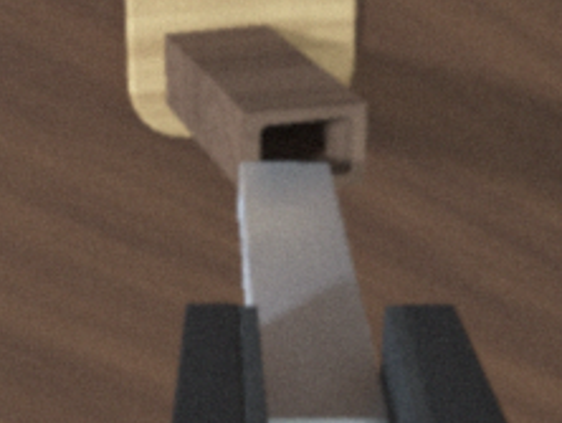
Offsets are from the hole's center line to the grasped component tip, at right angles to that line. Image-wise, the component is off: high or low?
Low
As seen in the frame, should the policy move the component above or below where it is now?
Above
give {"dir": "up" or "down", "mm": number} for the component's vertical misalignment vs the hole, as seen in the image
{"dir": "down", "mm": 4.1}
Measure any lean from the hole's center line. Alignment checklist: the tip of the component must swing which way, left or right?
left
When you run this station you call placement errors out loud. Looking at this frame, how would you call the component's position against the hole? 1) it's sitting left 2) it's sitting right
1
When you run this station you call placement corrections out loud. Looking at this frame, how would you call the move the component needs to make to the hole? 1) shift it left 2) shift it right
2
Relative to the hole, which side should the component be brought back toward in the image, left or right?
Right
